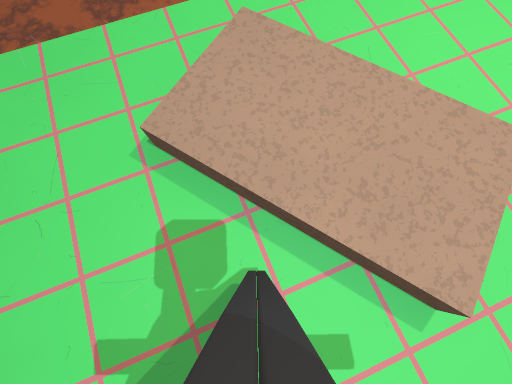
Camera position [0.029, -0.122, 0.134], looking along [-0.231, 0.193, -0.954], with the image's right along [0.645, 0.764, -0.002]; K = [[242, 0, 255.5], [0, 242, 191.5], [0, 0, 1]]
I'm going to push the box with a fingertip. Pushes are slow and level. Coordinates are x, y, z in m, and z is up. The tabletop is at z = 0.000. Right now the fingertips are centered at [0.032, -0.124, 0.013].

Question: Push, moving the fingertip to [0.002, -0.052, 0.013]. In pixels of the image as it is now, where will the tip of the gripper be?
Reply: [320, 145]

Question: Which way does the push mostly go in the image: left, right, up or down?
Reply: up

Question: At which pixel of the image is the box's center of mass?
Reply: [327, 139]

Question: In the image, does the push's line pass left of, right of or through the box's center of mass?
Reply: Through it

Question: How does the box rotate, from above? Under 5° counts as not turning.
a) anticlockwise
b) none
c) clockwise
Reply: b
